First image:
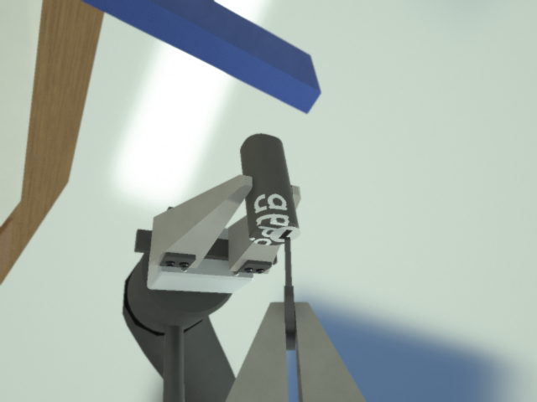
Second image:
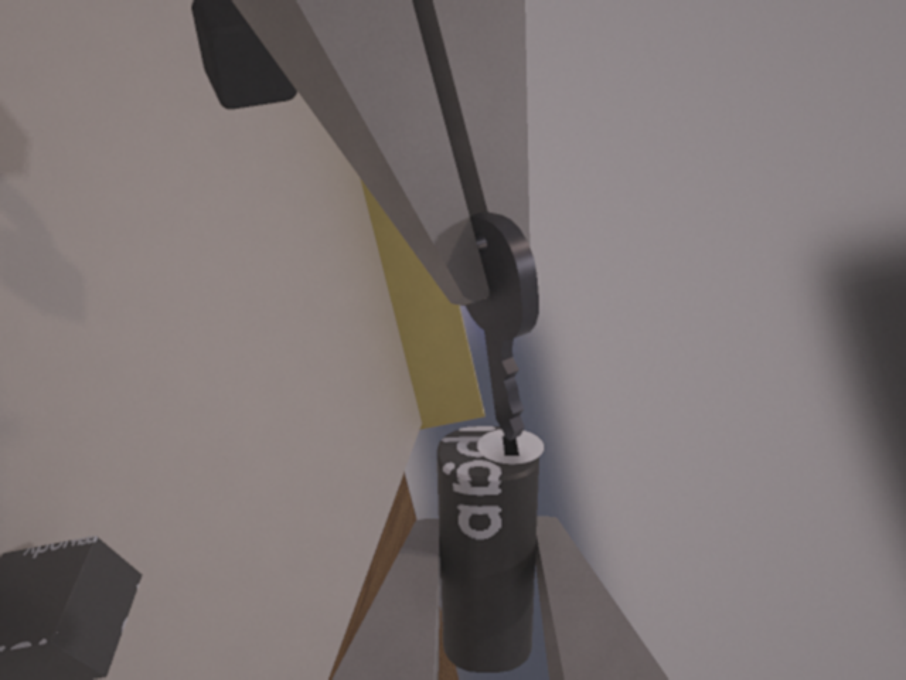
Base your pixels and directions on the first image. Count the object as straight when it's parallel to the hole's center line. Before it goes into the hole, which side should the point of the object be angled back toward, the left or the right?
It should be angled back toward the left.
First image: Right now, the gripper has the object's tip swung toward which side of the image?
Right
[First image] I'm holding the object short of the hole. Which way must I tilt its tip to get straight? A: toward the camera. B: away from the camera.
A
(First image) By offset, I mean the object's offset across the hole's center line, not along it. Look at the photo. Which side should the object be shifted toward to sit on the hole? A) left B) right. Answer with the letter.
A
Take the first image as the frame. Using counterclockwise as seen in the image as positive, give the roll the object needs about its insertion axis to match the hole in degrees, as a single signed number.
-29
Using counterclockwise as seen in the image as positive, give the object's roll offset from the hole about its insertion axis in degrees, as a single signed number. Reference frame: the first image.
29
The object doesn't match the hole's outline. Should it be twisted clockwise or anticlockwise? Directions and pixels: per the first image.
clockwise
